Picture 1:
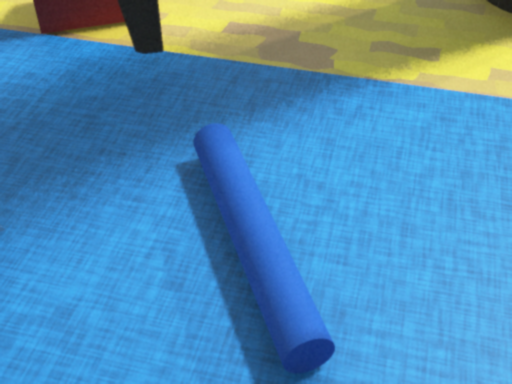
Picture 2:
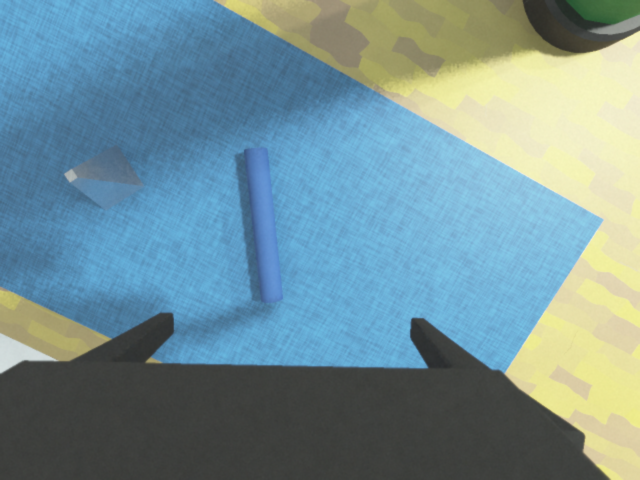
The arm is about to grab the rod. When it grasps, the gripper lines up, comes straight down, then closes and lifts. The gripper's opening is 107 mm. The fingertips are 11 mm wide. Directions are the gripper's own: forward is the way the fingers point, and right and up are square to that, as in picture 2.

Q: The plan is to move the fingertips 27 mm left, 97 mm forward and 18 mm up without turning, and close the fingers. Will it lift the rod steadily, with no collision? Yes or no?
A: Yes

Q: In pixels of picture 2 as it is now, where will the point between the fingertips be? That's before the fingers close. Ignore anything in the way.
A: [265, 248]

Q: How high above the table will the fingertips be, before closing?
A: 7 mm
